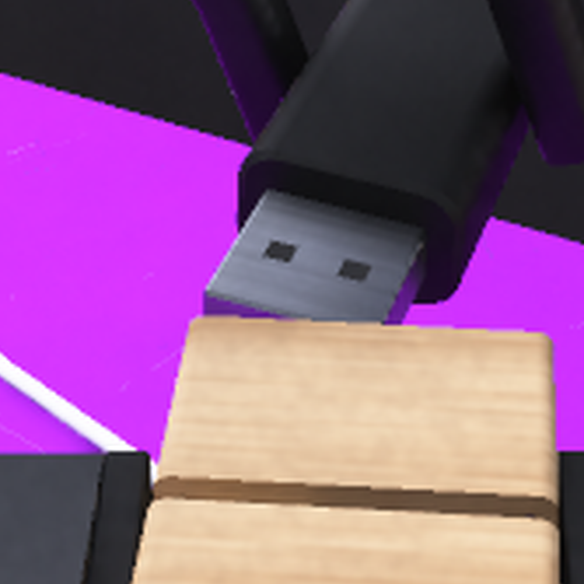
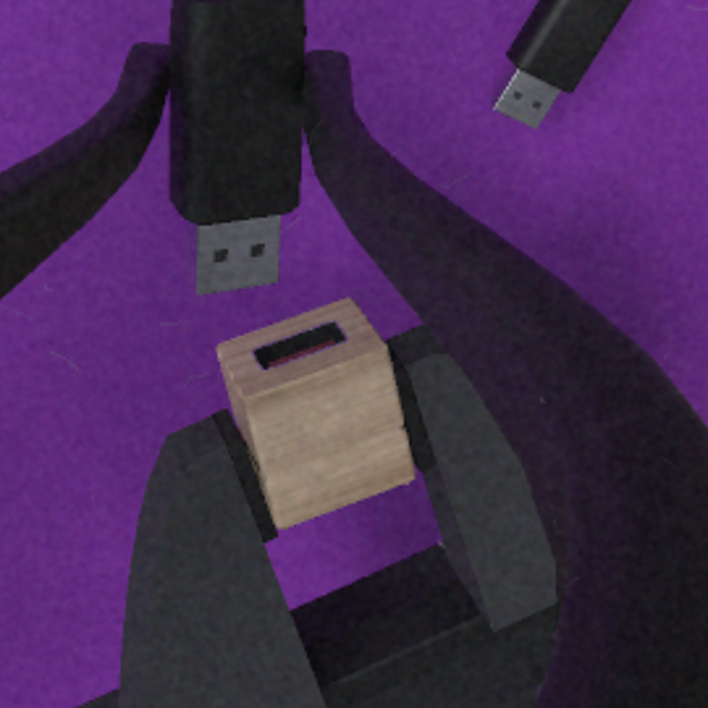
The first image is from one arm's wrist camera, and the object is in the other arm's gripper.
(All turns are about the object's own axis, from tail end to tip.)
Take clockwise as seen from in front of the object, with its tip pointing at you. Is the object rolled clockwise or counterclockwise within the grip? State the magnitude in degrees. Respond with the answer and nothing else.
24° clockwise
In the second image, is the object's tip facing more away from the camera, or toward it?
away
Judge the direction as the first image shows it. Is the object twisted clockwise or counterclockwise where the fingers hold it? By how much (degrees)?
24° clockwise
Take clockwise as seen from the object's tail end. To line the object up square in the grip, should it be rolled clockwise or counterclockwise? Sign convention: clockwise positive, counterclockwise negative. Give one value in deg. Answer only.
24
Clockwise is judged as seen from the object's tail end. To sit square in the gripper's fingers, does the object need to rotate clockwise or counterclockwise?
clockwise
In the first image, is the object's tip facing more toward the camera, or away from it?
toward
